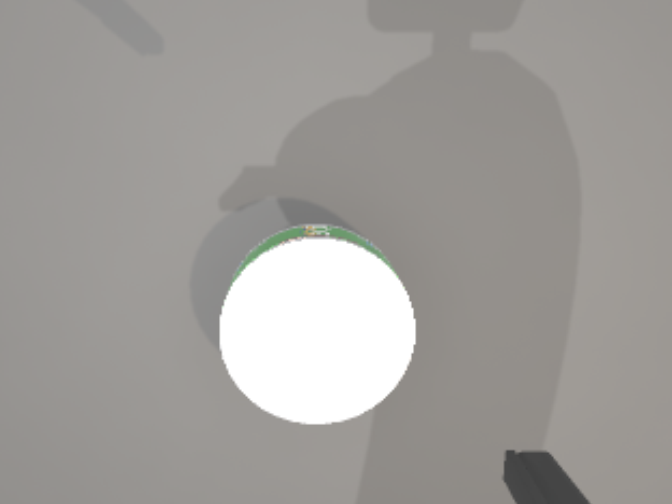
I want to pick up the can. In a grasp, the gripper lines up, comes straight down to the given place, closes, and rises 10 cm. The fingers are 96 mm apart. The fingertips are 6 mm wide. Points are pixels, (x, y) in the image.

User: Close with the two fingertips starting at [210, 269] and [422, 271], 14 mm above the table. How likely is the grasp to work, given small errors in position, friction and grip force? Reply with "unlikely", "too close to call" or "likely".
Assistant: too close to call
